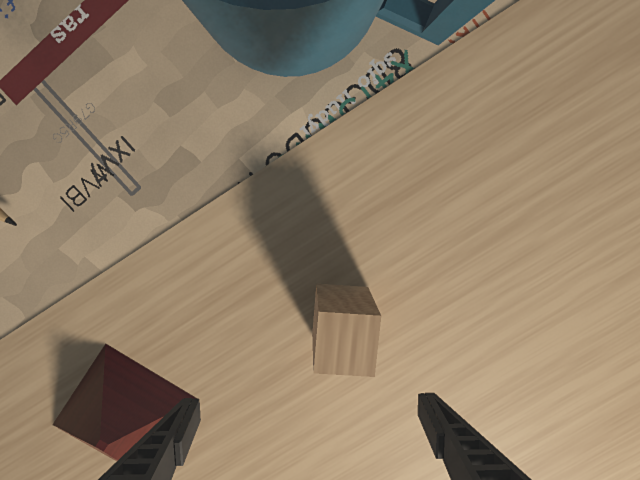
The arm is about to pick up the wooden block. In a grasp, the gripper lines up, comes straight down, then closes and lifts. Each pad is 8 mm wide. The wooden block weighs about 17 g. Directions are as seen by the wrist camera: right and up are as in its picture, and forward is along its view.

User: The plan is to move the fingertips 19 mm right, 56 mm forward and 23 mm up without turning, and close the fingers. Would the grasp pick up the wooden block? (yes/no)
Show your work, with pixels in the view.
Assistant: Open fingertips: (275, 311) and (434, 308)
Their height above the table: 21 mm
Way in: clear.
The fingers overlap it by 20 mm from their tips.
Width at the pads: 25 mm
Once gripped, the pads press on it about 5° from head-on.
Weight: about 17 g
Center of mass: (343, 326), 8 mm horizontally from the middle of where it's gripped
The pads can hold that.
Answer: yes
